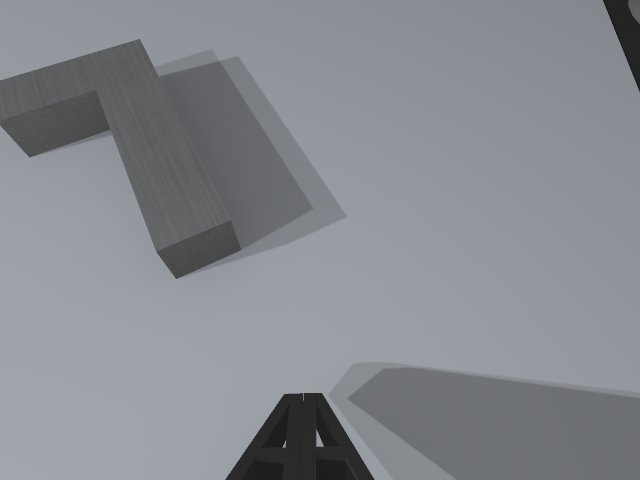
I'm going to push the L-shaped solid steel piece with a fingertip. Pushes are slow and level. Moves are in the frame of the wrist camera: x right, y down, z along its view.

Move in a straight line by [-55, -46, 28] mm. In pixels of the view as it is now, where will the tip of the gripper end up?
[124, 213]

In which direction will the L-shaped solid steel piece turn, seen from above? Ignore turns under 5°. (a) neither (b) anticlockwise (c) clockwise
c
